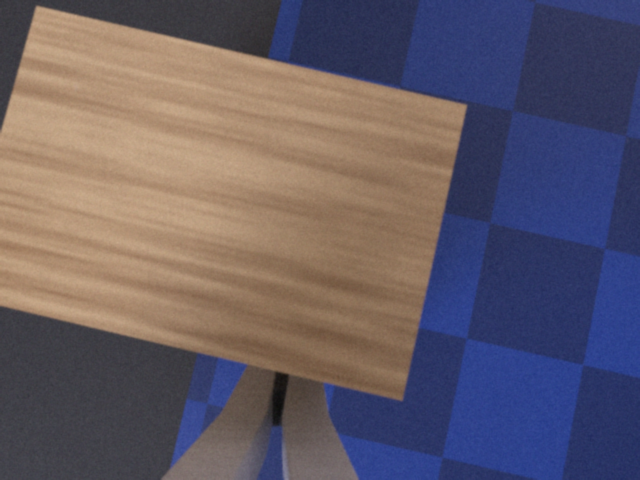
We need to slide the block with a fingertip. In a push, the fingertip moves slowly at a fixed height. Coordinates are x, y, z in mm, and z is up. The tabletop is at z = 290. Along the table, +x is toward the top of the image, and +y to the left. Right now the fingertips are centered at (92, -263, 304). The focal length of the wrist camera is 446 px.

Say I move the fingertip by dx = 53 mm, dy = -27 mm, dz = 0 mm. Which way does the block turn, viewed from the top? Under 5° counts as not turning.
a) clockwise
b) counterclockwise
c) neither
b

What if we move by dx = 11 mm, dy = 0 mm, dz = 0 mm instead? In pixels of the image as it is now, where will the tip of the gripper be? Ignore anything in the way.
(284, 348)

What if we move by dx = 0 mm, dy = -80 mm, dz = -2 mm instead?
(532, 380)
